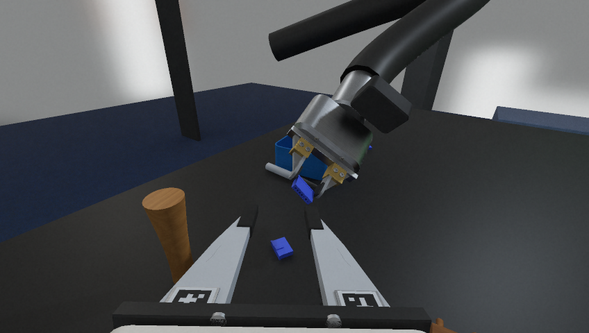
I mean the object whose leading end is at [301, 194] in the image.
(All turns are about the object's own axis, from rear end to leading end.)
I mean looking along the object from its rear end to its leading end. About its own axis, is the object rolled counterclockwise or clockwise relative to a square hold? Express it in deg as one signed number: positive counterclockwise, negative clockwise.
13
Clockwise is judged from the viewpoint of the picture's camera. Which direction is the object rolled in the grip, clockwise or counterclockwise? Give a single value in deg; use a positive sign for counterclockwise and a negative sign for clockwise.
-13
